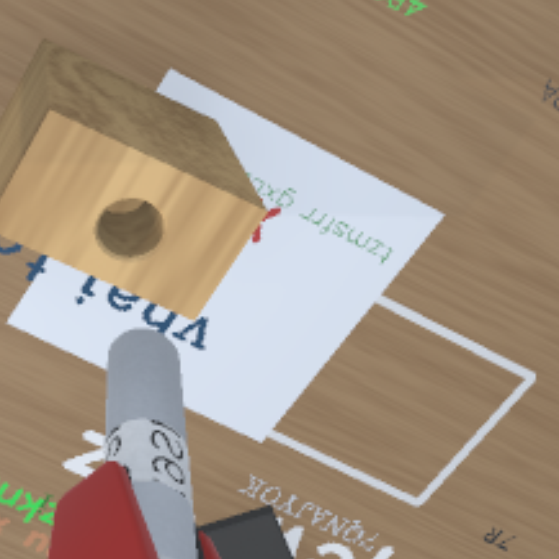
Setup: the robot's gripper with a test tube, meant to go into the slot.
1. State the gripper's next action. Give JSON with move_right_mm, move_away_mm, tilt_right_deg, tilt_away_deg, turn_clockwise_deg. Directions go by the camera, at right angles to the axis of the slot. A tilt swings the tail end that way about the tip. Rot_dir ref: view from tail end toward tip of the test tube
{"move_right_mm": 2.6, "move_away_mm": -1.8, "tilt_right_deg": 7, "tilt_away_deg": 1, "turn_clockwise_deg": 0}
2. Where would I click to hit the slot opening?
[131, 230]
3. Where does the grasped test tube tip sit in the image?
[143, 354]
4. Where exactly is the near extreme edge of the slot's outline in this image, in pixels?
[124, 201]
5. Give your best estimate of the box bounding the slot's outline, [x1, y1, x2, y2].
[98, 200, 164, 258]
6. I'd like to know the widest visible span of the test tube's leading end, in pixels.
65
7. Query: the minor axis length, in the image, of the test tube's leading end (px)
53
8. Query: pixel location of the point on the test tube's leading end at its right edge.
[175, 351]
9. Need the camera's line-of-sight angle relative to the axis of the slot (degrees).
31
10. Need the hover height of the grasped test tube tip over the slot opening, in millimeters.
31
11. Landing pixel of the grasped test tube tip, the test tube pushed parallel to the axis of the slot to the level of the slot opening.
[119, 241]
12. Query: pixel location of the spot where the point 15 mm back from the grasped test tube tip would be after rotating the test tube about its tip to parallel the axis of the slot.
[159, 432]
